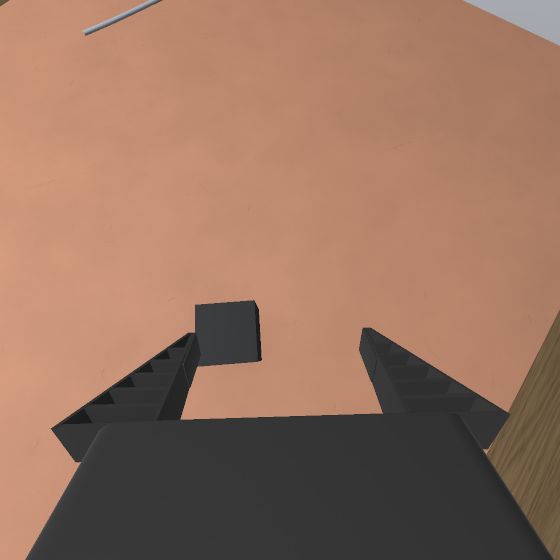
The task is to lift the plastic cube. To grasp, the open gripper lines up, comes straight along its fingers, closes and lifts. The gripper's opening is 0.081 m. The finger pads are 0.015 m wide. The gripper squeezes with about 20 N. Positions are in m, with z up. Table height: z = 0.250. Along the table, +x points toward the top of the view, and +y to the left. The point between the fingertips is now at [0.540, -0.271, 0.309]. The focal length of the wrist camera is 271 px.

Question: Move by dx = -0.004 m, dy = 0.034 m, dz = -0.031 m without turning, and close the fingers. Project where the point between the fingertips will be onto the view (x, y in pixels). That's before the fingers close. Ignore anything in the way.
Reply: [223, 349]

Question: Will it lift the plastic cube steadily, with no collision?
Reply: Yes.

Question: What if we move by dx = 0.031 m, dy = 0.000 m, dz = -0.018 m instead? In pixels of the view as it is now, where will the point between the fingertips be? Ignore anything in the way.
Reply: [279, 289]

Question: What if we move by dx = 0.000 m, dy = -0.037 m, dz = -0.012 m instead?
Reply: [347, 342]

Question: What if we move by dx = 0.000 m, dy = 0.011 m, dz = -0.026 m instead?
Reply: [261, 343]

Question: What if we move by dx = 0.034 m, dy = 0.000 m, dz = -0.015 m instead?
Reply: [279, 283]
